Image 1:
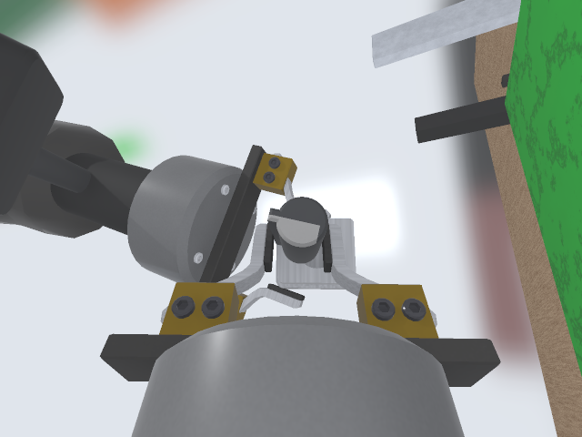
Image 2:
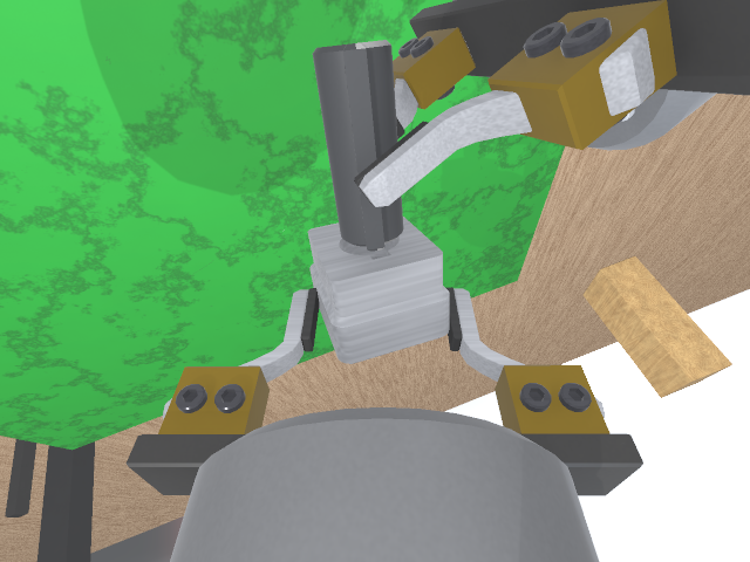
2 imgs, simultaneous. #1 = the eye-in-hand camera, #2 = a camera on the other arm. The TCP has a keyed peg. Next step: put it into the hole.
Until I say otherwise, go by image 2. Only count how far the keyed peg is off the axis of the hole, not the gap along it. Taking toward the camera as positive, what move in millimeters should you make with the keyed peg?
-6.5 mm

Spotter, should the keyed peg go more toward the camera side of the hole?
No

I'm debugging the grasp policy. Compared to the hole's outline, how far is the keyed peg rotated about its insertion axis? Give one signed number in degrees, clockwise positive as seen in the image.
13°

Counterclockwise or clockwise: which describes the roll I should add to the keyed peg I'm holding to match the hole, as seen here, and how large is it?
Counterclockwise, 13°.

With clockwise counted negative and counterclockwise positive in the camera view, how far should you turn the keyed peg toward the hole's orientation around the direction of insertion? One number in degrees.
+13°

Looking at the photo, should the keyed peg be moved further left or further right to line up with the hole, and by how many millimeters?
Further left, 1.0 mm

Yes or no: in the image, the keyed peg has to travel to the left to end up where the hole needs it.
Yes
